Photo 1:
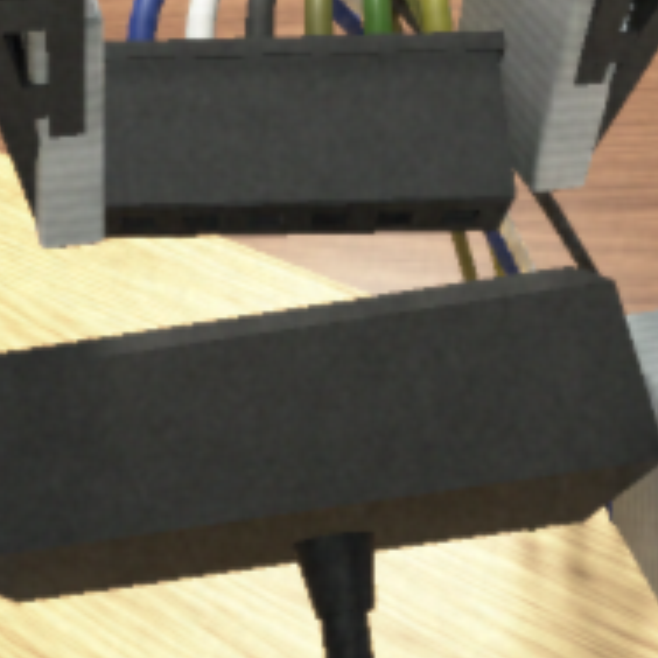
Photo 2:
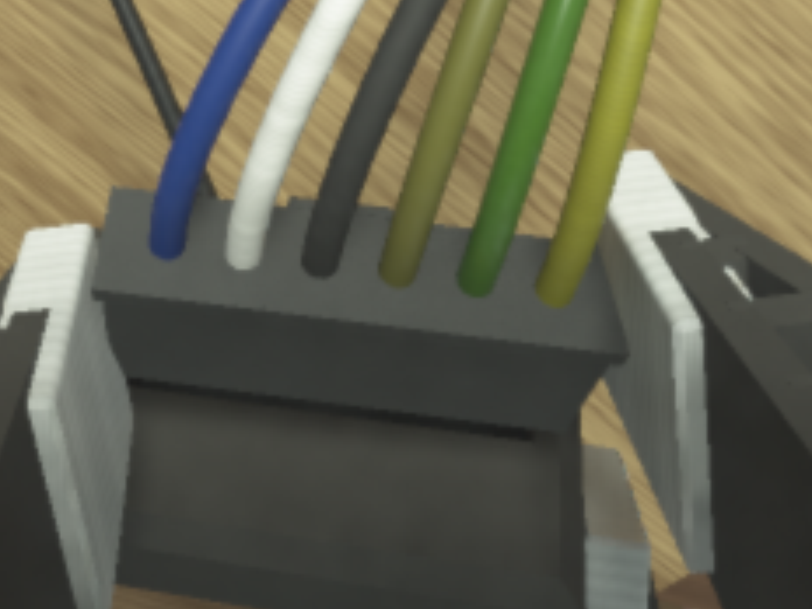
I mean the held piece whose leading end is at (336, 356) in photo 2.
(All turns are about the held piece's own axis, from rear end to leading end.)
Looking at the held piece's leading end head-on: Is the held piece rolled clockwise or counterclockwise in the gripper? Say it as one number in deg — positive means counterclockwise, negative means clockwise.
11

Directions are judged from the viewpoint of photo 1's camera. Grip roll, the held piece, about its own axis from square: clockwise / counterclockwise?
Counterclockwise

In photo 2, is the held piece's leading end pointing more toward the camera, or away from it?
Away
